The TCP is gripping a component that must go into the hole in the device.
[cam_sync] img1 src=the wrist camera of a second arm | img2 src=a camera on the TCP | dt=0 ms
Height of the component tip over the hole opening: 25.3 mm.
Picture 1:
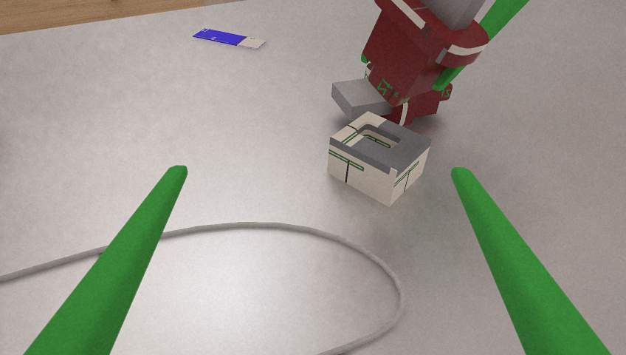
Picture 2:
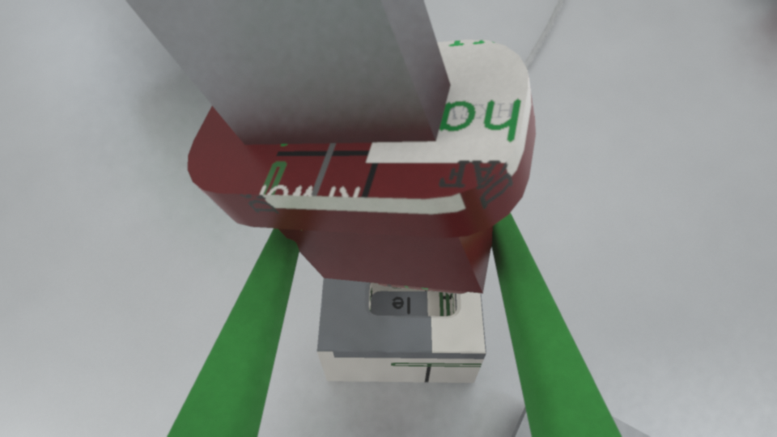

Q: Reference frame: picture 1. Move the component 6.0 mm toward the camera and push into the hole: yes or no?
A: No. Swing the component's back end 16 deg left and 9 deg away from the camera, pivoting on its lower end. Roll it 14 deg counterclockwise, as seen from its back end. Then make that move, and guide it straight in.
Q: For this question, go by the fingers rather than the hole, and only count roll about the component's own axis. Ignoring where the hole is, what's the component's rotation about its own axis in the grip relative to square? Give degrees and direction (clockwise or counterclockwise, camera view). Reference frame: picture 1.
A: 14° clockwise
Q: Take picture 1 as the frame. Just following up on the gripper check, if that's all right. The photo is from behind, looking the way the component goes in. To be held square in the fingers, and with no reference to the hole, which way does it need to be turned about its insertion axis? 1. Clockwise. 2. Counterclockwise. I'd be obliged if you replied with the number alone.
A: 2
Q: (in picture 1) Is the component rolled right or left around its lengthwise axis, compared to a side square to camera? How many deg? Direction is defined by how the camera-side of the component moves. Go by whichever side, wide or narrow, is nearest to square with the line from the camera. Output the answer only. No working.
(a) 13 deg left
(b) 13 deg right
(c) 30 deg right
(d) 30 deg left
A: d
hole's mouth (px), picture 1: (378, 134)
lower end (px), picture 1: (386, 90)
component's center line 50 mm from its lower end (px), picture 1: (432, 9)
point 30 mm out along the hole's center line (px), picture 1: (387, 88)
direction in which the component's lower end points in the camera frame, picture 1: [-0.28, 0.57, 0.77]
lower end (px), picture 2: (427, 265)
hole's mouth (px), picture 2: (412, 291)
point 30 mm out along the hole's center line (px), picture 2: (416, 235)
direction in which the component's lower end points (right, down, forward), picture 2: [0.32, 0.53, 0.79]
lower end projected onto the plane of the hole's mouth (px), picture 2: (422, 309)
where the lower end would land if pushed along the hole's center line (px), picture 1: (379, 128)
